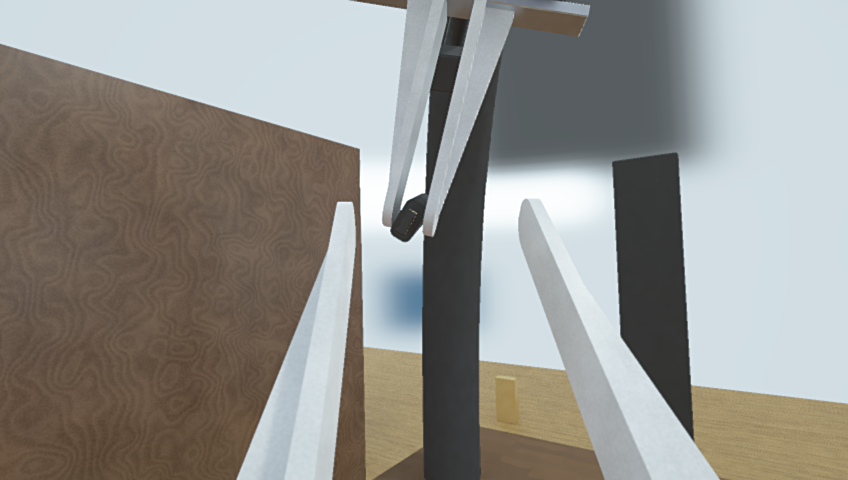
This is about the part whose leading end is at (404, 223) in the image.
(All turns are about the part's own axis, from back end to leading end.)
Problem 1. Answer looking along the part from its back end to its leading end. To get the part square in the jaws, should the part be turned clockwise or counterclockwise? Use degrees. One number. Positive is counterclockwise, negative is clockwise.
-19.8
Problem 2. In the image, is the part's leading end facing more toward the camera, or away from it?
toward
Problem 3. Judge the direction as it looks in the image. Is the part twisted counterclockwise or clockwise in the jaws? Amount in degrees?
19.8° clockwise
